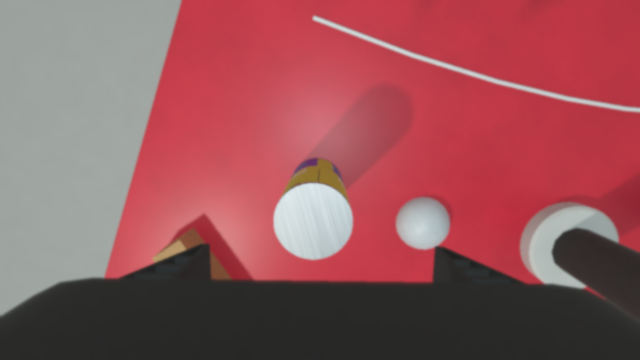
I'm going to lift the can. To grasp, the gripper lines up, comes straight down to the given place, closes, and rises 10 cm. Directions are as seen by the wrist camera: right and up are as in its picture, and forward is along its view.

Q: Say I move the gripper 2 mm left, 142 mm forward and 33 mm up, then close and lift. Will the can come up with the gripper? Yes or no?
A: No

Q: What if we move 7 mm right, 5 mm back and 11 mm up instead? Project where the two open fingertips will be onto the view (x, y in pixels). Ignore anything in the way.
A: (228, 234) and (460, 236)
